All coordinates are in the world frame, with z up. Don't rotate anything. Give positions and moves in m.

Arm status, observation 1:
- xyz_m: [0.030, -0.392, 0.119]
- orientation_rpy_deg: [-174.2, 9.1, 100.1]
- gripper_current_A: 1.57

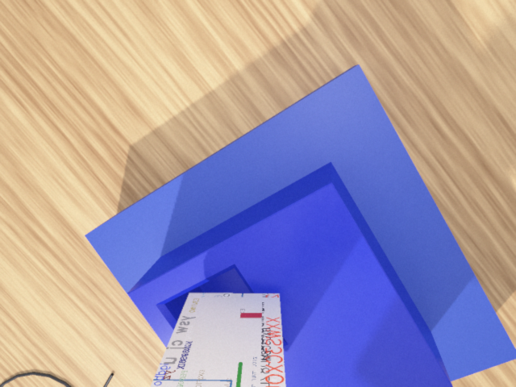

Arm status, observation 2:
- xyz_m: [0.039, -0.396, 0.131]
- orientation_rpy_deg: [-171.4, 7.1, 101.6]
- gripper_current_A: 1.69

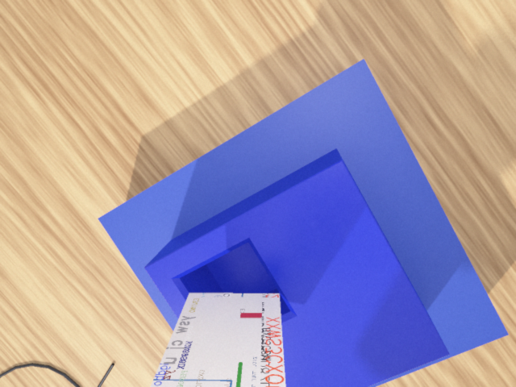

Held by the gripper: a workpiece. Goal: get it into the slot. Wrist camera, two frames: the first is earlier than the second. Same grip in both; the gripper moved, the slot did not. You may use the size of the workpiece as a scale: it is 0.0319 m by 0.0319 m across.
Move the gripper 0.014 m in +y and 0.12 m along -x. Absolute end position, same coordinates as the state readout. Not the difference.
[-0.081, -0.382, 0.131]

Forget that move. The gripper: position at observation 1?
[0.030, -0.392, 0.119]
